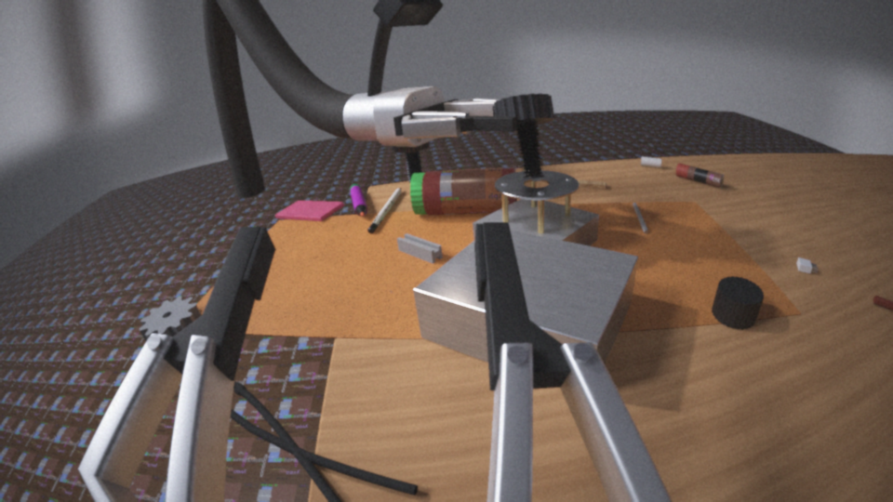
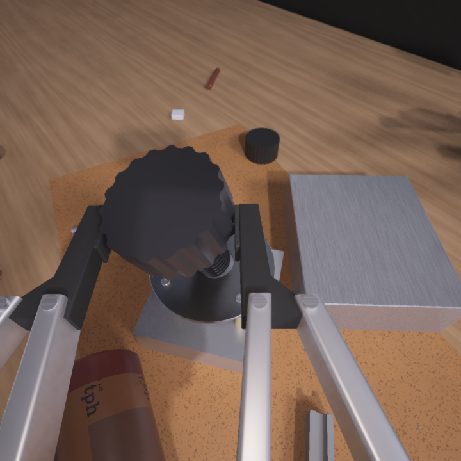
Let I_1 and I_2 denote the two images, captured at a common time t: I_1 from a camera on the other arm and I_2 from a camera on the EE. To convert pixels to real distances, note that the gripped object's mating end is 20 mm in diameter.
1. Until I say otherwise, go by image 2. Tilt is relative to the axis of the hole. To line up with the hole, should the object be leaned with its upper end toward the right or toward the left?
Its upper end should be leaned toward the right.
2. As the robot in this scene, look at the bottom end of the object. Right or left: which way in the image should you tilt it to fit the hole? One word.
left
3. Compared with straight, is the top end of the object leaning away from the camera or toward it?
Toward
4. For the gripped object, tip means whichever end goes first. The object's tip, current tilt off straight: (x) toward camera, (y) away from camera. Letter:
y
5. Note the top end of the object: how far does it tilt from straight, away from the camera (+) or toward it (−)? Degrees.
-11°
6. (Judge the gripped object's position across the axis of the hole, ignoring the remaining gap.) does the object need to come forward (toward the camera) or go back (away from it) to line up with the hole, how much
back, 2.2 mm
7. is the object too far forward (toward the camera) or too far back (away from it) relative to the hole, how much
too far forward, 2.2 mm
